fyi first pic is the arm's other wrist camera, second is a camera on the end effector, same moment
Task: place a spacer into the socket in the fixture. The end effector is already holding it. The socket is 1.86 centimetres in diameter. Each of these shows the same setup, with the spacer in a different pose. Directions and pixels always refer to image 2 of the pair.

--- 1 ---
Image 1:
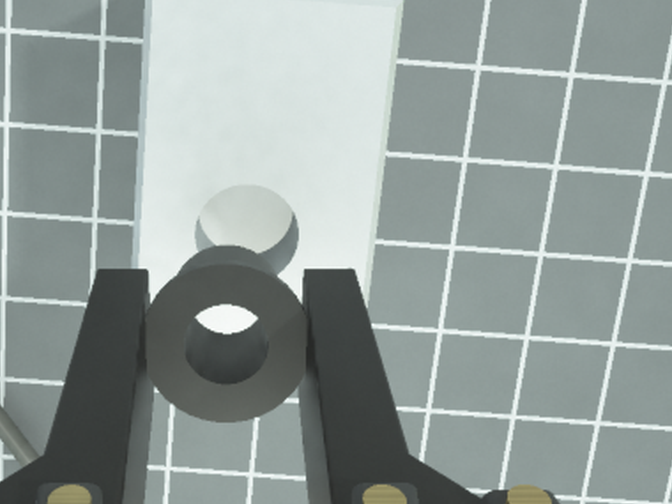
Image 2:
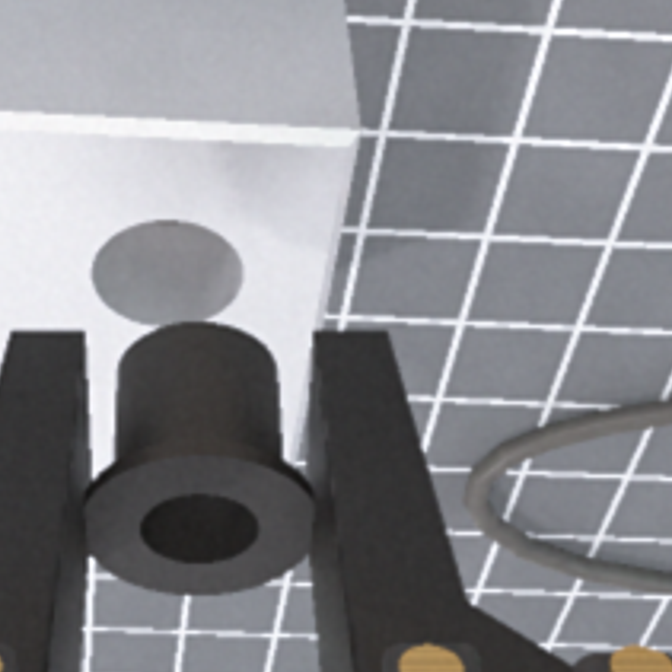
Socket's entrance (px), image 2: (167, 275)
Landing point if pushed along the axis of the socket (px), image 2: (196, 247)

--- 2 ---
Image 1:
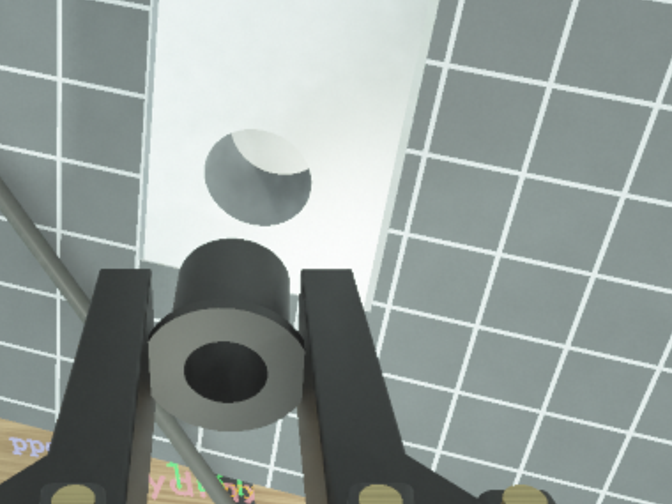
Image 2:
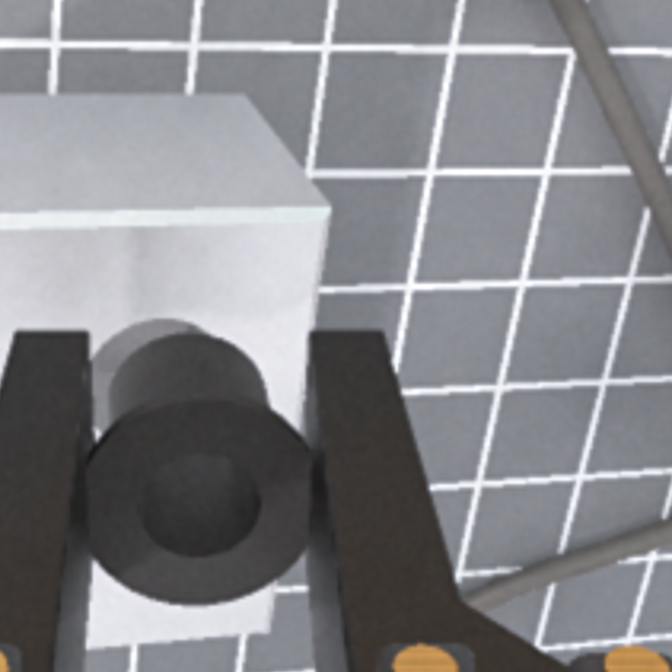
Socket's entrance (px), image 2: (155, 384)
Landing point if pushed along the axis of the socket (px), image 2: (150, 323)
